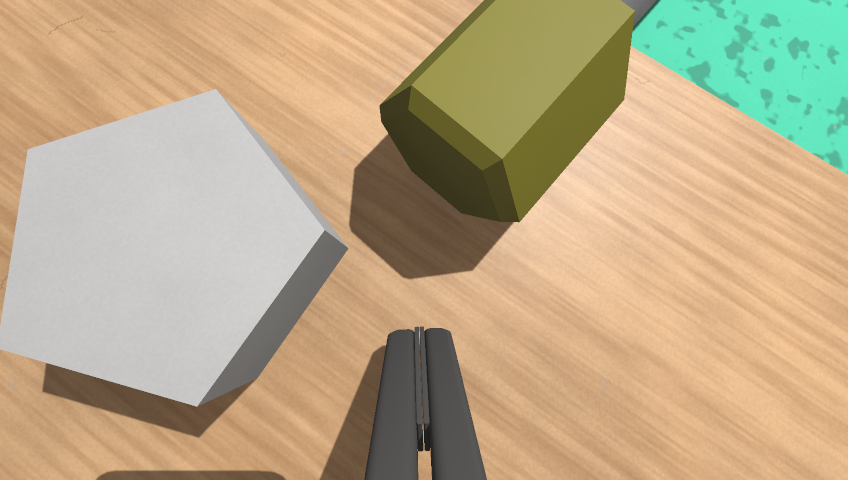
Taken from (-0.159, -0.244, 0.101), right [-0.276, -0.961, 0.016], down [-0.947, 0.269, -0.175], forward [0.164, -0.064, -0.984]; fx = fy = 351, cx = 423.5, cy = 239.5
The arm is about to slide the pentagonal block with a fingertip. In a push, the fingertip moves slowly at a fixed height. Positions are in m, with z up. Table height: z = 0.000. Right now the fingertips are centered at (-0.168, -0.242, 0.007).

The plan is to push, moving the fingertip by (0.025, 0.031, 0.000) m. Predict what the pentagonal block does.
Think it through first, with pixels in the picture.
The push goes from (419, 339) to (279, 279).
In the picture, it goes mostly left.
The center of mass is at (193, 247). Projected to the push's height, it's at (207, 250).
The push's line passes through the center of mass.
Pushing left, through the center of mass, slides it with almost no turn.
Answer: It slides along with almost no turn.
